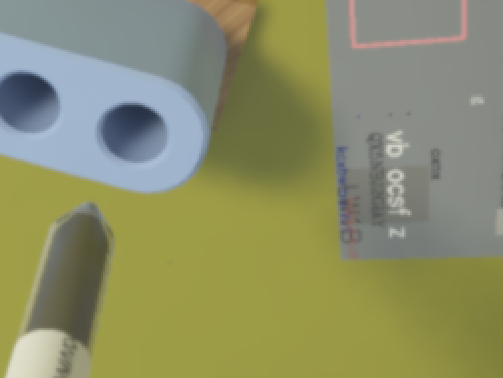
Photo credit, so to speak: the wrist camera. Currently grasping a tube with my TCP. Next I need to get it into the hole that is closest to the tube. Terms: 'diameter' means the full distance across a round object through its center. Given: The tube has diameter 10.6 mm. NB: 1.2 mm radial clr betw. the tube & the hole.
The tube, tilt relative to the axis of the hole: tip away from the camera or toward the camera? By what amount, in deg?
away, 2°
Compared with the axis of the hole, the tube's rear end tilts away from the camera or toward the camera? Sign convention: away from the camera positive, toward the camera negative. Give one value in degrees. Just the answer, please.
-2
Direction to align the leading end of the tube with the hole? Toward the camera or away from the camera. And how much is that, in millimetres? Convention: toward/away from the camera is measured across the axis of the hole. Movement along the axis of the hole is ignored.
away, 2.4 mm
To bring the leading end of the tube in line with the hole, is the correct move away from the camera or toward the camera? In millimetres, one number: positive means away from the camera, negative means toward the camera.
2.4
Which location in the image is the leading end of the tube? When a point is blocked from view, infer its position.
[89, 208]
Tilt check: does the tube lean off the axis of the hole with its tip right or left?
left
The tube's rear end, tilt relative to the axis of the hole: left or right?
right
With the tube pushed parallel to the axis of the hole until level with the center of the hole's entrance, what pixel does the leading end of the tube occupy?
[120, 119]
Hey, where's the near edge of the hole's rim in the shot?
[143, 107]
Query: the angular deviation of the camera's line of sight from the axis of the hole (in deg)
32°
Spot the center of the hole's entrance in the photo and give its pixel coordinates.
[133, 136]
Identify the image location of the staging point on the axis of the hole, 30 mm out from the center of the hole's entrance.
[104, 226]
